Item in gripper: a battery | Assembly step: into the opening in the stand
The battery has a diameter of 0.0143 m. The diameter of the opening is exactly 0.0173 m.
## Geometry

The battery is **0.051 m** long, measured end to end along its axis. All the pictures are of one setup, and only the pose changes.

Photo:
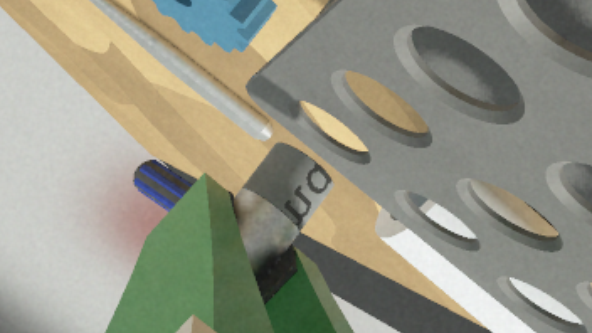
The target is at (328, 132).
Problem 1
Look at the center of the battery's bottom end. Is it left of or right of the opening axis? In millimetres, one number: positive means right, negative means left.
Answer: 0
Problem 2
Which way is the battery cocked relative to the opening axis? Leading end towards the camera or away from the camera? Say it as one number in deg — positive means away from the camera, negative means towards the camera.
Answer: 0
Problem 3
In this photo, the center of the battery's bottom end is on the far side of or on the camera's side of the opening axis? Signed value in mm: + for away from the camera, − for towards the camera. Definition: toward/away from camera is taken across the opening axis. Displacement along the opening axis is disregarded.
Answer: 0
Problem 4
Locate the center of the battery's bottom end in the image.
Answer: (305, 163)
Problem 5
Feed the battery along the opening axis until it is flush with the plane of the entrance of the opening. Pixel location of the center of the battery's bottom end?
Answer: (328, 132)

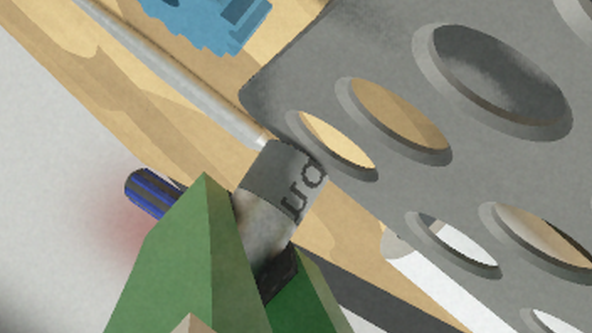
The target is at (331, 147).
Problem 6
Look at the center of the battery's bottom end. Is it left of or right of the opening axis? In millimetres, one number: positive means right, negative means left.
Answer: -3
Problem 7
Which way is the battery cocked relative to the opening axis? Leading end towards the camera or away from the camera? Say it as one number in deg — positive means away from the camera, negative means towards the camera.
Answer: -1
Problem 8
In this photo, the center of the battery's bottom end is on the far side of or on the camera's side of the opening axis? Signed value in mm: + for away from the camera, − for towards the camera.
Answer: 18
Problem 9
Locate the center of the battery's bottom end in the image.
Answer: (298, 158)
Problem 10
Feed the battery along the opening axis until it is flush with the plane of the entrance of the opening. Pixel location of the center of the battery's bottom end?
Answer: (300, 156)

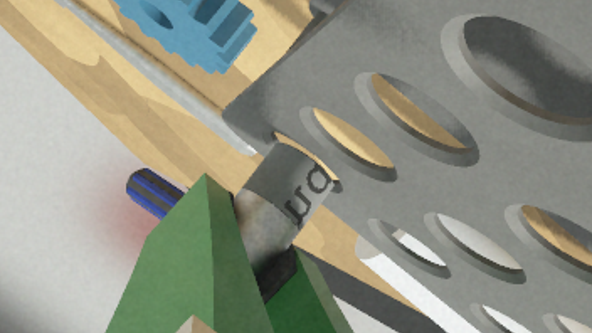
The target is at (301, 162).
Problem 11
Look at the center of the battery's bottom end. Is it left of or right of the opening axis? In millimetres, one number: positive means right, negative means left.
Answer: 1
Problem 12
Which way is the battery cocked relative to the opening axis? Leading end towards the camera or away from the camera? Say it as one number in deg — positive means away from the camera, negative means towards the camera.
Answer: 0
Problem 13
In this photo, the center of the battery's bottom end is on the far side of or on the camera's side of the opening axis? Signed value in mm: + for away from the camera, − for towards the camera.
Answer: -4
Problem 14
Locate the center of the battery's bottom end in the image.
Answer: (305, 163)
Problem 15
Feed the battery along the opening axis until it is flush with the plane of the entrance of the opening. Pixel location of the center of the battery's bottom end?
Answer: (307, 160)

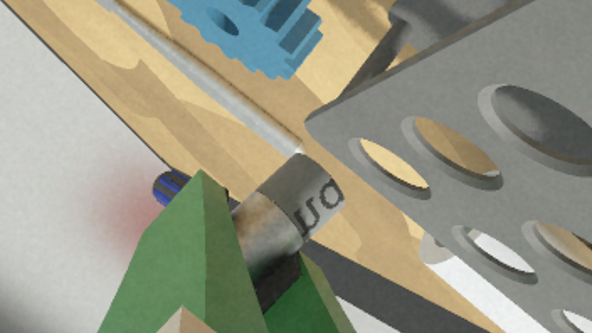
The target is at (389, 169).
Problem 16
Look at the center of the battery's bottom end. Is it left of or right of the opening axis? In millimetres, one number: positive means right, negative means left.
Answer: -10
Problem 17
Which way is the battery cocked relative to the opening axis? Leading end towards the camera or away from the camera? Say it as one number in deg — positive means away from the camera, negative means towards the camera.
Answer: 3
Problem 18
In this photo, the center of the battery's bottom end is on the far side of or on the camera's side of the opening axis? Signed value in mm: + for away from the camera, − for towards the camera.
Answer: -4
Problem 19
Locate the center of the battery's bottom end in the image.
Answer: (320, 178)
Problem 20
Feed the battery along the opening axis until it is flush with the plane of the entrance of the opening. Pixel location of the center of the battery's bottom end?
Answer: (352, 136)

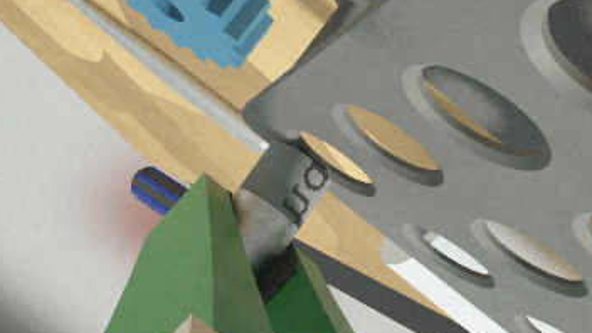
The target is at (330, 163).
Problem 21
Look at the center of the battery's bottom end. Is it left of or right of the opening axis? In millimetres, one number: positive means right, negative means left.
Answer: -5
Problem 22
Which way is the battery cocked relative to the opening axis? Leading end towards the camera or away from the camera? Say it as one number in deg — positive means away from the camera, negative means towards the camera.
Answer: -1
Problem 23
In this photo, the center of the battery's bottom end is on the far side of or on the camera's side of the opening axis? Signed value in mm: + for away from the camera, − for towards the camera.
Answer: 10
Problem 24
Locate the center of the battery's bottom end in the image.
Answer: (302, 161)
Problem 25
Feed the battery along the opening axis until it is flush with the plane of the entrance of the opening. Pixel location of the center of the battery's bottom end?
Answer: (302, 160)

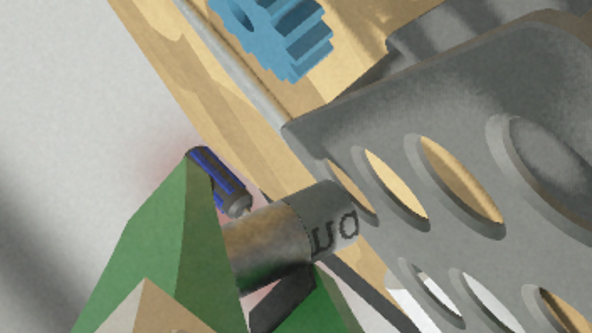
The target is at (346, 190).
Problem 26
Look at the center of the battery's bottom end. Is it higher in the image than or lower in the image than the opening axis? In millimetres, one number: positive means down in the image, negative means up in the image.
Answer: 2
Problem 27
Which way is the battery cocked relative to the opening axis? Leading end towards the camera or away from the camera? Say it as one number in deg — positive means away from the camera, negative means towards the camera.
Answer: 17
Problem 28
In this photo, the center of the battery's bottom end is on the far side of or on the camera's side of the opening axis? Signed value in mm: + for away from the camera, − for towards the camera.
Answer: -6
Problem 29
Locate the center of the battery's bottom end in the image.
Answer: (339, 211)
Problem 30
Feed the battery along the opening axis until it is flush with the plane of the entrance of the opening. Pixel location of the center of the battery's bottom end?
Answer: (357, 195)

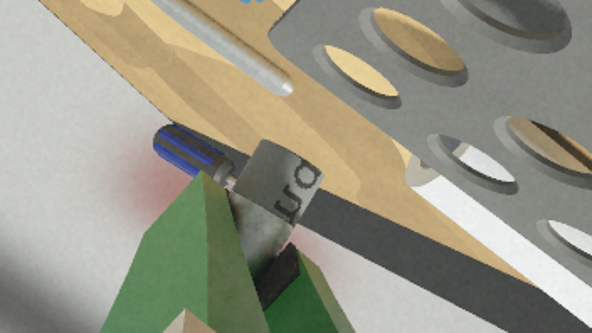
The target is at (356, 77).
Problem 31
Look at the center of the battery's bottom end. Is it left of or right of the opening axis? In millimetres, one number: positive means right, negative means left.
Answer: -1
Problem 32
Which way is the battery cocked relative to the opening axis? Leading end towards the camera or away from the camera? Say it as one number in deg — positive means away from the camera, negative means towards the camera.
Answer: -5
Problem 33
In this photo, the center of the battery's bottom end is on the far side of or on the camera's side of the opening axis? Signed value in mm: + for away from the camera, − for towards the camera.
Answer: 5
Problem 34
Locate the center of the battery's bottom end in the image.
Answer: (293, 156)
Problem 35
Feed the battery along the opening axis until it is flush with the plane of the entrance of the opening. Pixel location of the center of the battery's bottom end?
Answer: (346, 80)

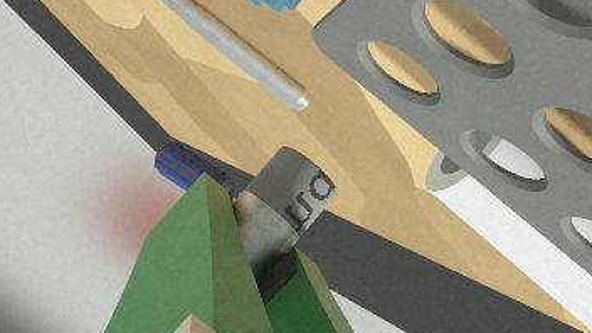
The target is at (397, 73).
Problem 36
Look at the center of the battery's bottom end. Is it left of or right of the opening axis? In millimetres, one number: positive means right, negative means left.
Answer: -3
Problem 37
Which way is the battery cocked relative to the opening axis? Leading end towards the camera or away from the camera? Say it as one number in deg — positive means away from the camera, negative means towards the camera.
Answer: -2
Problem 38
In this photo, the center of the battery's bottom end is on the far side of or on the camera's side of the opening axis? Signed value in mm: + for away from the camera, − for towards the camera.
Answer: 0
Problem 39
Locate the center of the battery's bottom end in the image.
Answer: (310, 168)
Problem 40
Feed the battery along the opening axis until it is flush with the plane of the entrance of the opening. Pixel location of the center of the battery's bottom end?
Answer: (387, 65)
